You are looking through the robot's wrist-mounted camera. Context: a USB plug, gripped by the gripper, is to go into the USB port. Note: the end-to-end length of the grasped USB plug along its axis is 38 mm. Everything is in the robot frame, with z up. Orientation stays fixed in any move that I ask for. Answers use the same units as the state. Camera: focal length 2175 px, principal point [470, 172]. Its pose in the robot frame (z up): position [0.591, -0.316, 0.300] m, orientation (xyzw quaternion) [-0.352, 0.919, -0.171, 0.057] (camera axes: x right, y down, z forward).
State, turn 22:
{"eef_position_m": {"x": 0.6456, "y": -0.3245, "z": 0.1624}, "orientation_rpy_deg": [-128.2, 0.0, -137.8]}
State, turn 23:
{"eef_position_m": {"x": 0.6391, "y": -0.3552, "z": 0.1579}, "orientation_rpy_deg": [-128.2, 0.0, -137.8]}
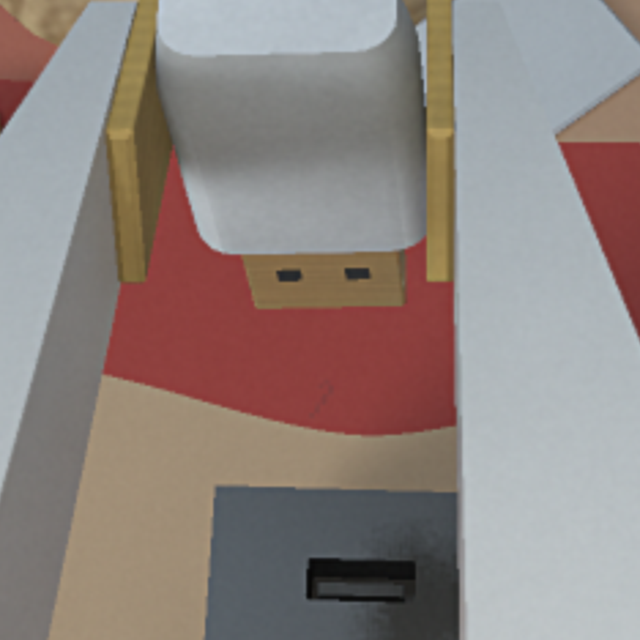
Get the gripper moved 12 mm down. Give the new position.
{"x": 0.6391, "y": -0.3552, "z": 0.1459}

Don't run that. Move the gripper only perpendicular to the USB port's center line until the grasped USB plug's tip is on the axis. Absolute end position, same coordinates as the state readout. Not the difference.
{"x": 0.6325, "y": -0.3480, "z": 0.1579}
